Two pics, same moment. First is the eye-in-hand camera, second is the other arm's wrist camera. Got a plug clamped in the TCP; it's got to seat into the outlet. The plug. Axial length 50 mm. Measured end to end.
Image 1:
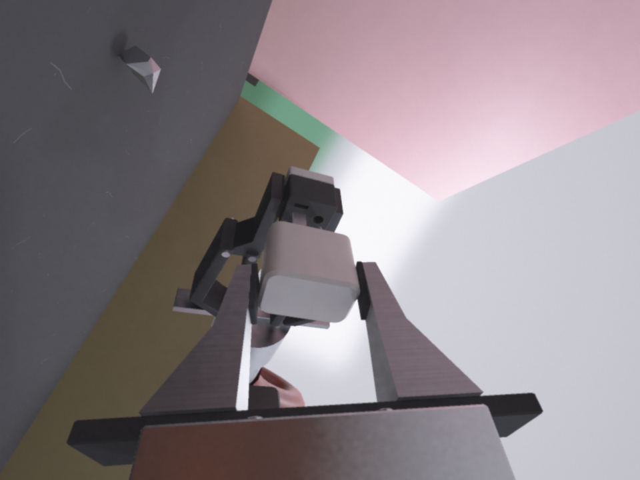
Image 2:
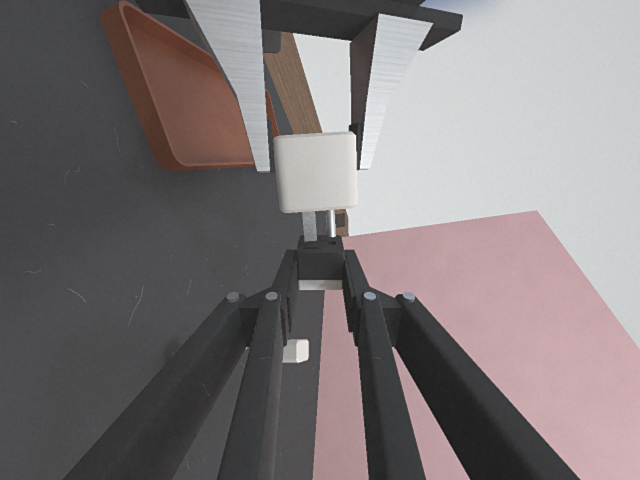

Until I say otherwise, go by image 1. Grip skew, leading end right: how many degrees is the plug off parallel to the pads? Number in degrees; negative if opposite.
+2
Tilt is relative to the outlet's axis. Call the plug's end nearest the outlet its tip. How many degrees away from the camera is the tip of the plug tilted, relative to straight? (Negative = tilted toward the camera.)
10°
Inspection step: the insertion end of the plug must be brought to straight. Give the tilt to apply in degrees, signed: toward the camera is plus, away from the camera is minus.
10°
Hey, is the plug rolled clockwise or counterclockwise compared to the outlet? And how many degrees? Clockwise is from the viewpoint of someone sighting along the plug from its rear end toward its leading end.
Counterclockwise, 3°
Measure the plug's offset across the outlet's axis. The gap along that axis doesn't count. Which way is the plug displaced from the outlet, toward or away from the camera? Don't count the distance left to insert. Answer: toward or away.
away
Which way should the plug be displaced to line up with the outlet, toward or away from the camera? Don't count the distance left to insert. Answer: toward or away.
toward
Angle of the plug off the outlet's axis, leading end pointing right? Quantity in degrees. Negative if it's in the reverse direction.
0
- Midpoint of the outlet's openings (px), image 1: x=307, y=217
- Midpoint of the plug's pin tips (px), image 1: x=306, y=226
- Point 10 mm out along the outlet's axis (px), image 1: x=307, y=231
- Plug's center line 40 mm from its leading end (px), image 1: x=307, y=283
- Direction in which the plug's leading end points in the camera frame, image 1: [-0.05, -0.63, 0.78]
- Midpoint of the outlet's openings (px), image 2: x=320, y=242
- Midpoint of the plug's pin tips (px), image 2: x=320, y=237
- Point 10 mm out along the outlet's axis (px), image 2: x=320, y=225
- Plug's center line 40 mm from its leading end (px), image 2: x=315, y=158
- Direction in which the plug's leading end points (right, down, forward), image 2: [0.07, 0.97, 0.25]
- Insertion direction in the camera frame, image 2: [0.00, 0.91, 0.41]
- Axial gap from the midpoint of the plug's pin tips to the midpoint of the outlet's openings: 4.2 mm
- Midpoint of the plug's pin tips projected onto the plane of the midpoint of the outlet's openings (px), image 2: x=320, y=244
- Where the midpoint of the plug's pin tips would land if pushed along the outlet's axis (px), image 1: x=305, y=220
